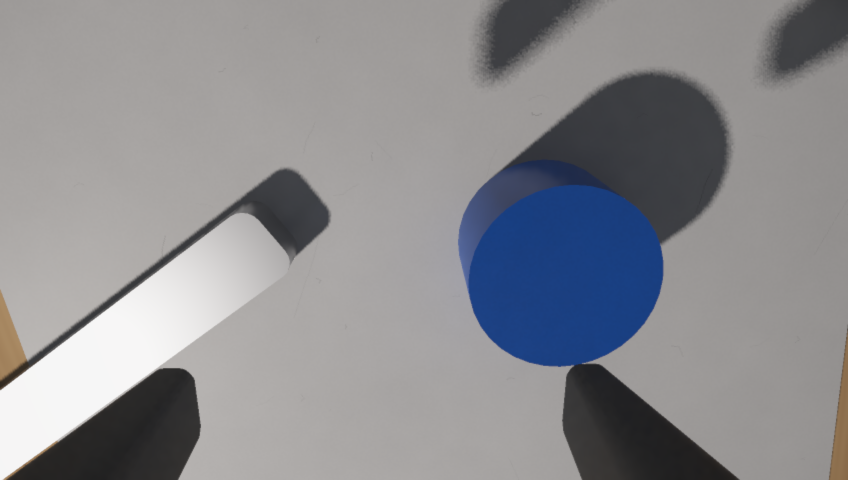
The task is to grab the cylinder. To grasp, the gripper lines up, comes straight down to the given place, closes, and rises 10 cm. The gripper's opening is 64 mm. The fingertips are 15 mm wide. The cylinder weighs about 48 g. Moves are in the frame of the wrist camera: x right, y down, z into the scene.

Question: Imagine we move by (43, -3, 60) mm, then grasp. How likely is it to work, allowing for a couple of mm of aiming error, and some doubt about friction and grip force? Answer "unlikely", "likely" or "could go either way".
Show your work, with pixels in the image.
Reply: Open fingertips: (437, 331) and (668, 329)
Their height above the table: 16 mm
Way in: clear.
The fingers overlap it by 14 mm from their tips.
They meet a corner or a slope.
That's too steep for friction to hold.
Answer: unlikely

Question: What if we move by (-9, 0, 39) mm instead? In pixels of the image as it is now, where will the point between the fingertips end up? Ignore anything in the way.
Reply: (354, 357)

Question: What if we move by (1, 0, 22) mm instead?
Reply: (396, 373)
